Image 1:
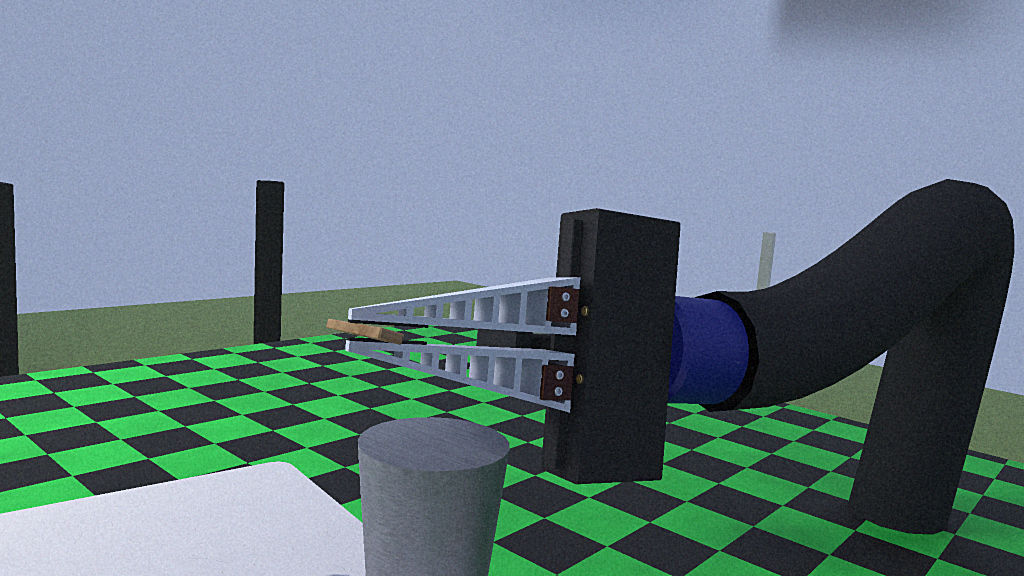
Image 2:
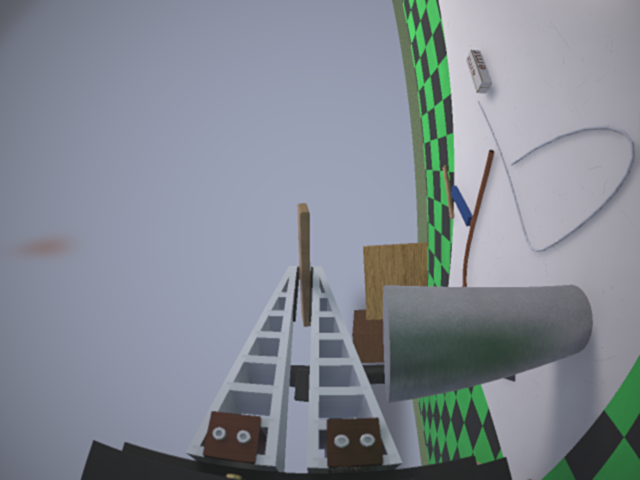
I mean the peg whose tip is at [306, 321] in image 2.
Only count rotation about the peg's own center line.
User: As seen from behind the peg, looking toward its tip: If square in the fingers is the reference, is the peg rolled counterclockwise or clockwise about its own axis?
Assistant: counterclockwise
